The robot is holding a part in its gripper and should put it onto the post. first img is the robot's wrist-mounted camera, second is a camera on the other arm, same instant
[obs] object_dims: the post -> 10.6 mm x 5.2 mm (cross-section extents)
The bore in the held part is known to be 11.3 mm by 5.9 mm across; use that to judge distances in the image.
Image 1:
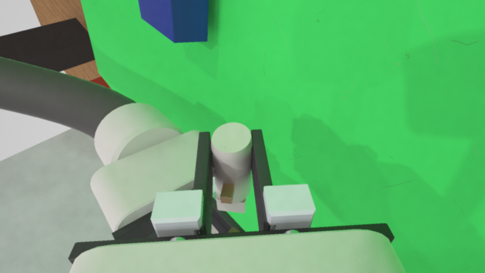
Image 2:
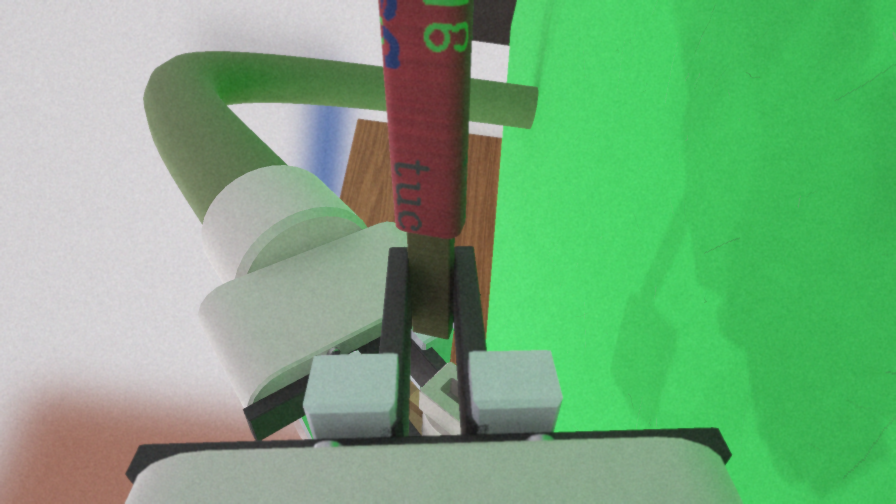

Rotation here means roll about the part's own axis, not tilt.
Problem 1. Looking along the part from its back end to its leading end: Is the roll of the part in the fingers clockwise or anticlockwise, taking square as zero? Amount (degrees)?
clockwise, 11.7°
